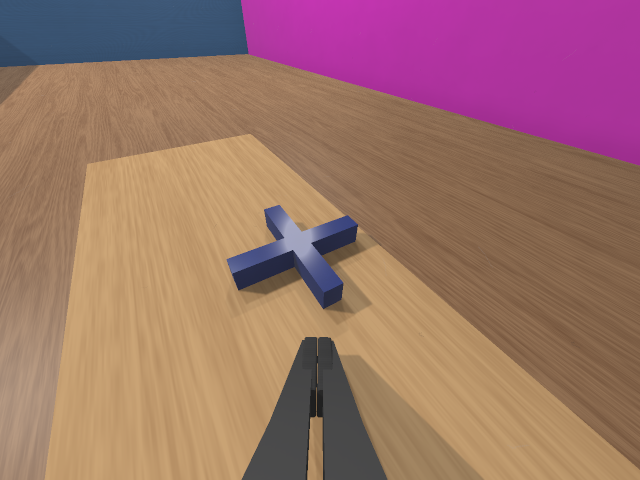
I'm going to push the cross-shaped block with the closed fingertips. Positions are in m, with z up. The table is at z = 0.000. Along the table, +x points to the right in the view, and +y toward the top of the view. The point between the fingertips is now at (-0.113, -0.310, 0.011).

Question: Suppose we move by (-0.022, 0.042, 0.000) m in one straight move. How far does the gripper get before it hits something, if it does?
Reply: All the way
